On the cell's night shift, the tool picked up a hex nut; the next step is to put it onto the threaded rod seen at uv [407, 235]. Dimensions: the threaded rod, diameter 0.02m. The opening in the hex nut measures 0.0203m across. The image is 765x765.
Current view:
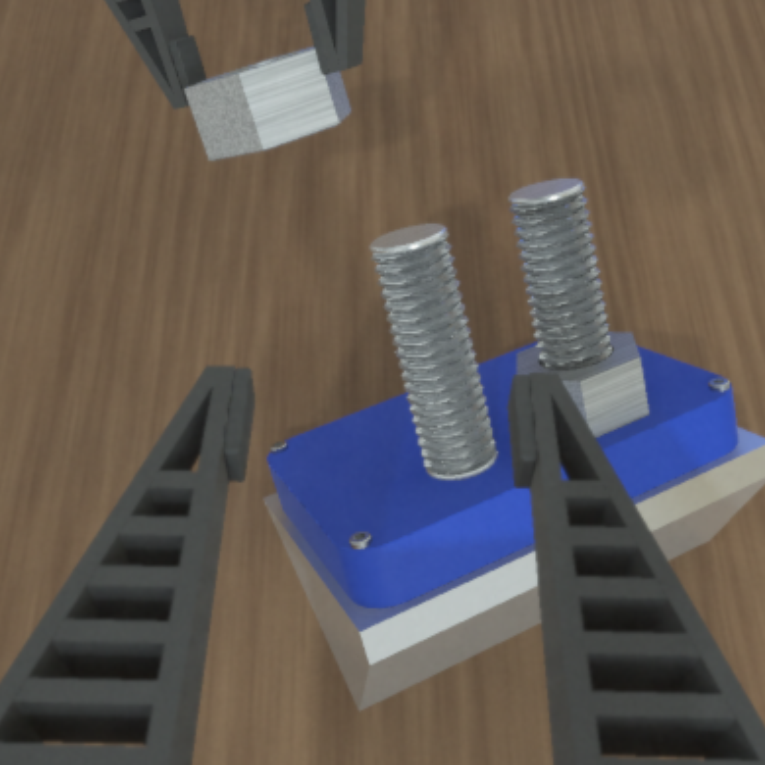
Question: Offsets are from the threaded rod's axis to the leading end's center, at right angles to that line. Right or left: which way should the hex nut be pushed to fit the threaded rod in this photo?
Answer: It should be pushed to the right.
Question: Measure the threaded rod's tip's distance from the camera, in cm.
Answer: 23.7 cm
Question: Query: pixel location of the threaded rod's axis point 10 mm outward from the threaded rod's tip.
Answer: [397, 195]
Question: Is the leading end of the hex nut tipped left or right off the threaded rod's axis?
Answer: Right
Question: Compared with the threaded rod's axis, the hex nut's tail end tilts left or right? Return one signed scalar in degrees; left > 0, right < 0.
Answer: 2
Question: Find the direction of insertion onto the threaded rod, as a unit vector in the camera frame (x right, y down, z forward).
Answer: [0.24, 0.91, 0.34]
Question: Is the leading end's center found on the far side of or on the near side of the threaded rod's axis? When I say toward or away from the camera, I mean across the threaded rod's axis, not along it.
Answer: Far side
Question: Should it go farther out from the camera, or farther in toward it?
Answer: Farther in toward the camera, 4.9 mm.
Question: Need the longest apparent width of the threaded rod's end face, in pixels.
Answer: 74
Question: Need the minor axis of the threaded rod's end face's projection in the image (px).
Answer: 17
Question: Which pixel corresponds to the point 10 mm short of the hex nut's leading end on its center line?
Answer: [268, 94]
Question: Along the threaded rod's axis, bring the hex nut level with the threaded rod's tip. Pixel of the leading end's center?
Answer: [315, 254]
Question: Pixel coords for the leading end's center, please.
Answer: [282, 136]
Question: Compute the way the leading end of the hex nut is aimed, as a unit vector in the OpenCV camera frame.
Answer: [0.28, 0.89, 0.35]
